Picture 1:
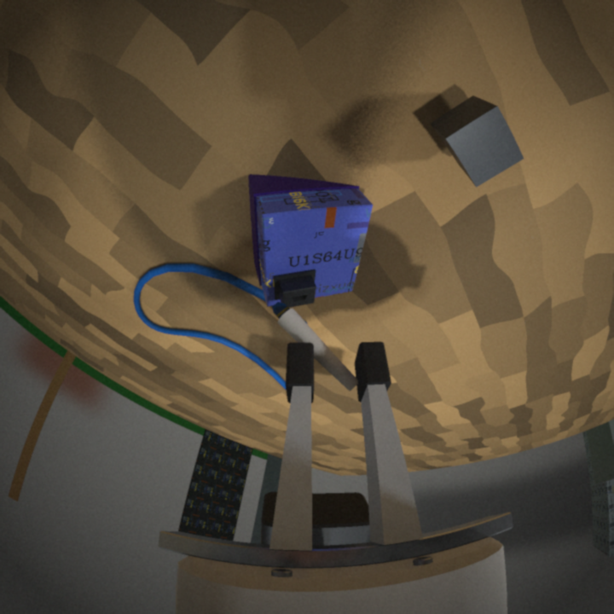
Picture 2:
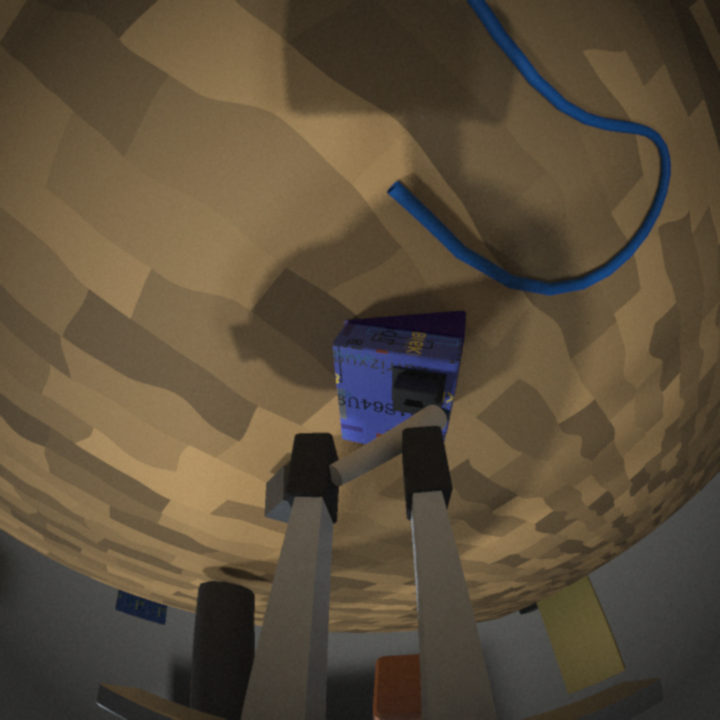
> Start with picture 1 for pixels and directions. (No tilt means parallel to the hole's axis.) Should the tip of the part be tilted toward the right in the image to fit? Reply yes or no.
yes
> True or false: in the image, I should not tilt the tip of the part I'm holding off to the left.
True
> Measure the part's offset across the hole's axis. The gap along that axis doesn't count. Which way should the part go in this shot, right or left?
It should go right.
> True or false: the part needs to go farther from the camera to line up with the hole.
True
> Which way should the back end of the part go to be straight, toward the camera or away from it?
Toward the camera, by 21°.
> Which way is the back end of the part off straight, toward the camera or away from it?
Away from the camera, by 21°.
